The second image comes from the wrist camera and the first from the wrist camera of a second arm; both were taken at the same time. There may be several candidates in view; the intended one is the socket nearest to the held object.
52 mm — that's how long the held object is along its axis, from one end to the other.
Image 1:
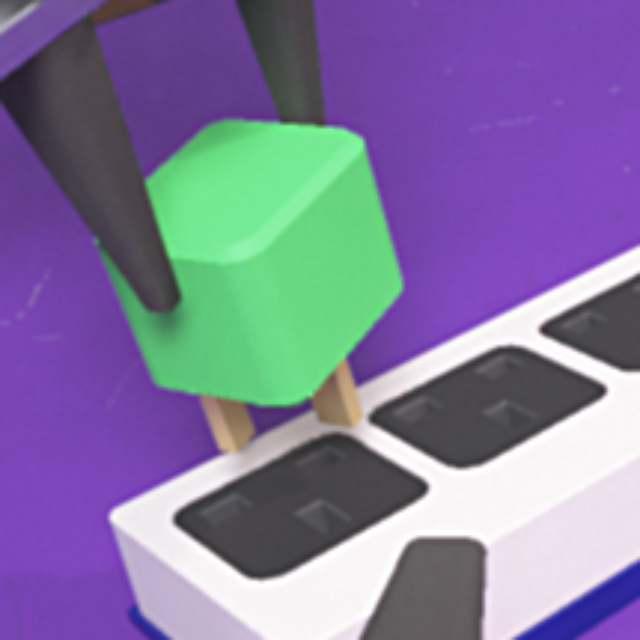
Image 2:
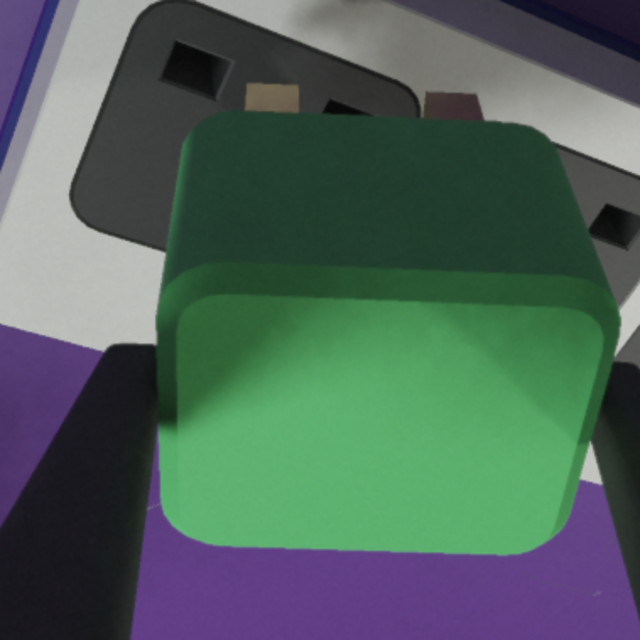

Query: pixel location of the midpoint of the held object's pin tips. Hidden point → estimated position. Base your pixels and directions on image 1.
(309, 415)
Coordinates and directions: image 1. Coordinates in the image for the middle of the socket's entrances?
(300, 501)
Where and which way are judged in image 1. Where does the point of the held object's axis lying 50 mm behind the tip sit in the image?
(230, 188)
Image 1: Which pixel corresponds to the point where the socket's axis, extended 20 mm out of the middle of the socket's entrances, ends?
(278, 412)
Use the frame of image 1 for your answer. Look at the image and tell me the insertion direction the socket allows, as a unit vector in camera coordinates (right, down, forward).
[0.11, 0.80, 0.59]
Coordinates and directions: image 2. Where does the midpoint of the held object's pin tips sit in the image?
(354, 169)
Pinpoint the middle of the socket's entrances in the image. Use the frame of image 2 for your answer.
(245, 158)
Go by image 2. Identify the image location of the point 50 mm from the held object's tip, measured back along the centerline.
(377, 424)
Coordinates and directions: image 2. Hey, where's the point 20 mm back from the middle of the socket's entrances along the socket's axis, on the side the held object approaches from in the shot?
(260, 236)
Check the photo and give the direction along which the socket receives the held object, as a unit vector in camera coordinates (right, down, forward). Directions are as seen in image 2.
[-0.13, -0.62, 0.77]
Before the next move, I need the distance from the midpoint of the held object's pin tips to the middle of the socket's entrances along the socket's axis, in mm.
10.9 mm
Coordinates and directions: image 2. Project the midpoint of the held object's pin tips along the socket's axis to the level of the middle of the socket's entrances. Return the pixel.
(340, 130)
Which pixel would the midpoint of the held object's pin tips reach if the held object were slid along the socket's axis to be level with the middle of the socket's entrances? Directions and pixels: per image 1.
(320, 462)
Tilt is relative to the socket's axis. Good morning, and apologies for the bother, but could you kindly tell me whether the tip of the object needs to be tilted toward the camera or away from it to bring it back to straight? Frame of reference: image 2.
Toward
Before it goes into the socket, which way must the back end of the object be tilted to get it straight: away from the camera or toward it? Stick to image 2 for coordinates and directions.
The back end must be tilted 2.5° away from the camera.
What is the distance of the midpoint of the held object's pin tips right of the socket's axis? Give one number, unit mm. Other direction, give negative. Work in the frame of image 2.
+13.7
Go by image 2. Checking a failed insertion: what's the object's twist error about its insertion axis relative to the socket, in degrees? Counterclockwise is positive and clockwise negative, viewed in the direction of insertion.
22.0°
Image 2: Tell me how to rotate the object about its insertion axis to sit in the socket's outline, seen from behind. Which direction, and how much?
Clockwise, 22.0 degrees
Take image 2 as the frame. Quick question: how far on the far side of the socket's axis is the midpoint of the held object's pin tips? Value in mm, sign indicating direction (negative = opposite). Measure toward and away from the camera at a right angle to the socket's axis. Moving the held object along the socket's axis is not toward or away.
-0.2
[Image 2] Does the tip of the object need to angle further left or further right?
Further left
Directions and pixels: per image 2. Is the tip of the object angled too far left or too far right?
Too far right
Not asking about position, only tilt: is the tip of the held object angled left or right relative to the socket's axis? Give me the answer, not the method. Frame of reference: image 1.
right
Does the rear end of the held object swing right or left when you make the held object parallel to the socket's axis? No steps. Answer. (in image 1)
right
